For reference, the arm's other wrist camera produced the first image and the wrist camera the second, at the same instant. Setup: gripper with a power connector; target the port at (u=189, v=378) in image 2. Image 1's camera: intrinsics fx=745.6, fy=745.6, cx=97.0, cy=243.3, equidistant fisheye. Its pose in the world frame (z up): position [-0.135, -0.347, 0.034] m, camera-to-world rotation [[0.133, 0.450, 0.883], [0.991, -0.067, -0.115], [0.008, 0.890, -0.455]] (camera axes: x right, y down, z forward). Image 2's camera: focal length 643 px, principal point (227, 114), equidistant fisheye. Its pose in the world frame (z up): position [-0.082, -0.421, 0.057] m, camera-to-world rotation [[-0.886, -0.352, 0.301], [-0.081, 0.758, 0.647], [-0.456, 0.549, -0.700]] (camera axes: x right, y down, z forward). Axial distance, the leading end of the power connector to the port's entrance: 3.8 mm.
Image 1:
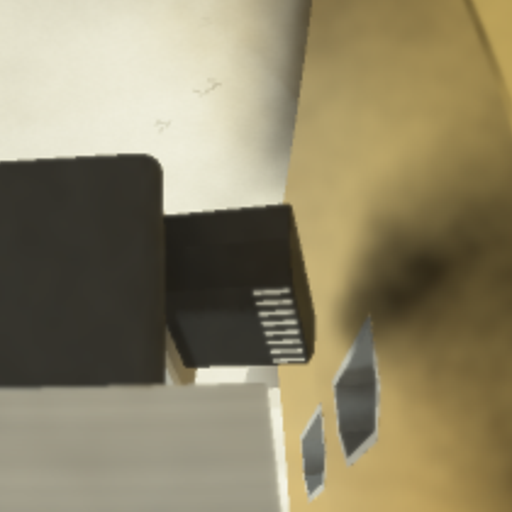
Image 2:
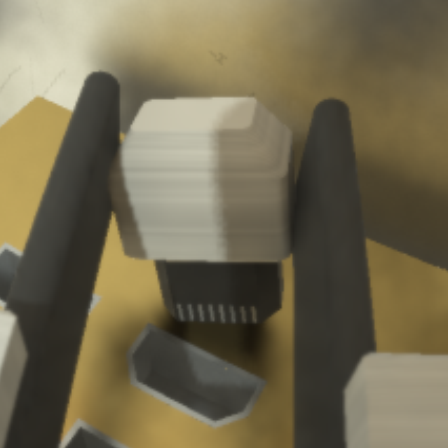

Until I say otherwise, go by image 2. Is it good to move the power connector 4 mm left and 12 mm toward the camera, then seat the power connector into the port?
No. Tilt the power connector's back end 11.5° right and 12.4° toward the camera, pivoting on its tip. Turn it 19.0° clockwise, as seen from its back end. Then make that move, and push it straight in.
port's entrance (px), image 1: (355, 402)
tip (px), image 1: (304, 295)
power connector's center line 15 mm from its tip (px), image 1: (169, 303)
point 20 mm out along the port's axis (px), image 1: (154, 417)
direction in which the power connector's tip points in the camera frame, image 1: [0.91, -0.08, -0.40]
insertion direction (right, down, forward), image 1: [0.99, -0.07, -0.11]
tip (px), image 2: (222, 304)
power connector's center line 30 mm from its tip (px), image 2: (198, 139)
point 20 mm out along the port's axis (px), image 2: (195, 310)
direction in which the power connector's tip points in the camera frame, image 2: [0.10, 0.88, 0.46]
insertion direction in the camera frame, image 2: [-0.08, 0.76, 0.65]
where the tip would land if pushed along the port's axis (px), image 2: (220, 316)
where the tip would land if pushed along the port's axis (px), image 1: (338, 292)
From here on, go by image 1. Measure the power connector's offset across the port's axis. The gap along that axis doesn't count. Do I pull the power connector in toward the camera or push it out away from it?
Pull it in toward the camera, 5 mm.
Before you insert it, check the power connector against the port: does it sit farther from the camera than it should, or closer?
Farther
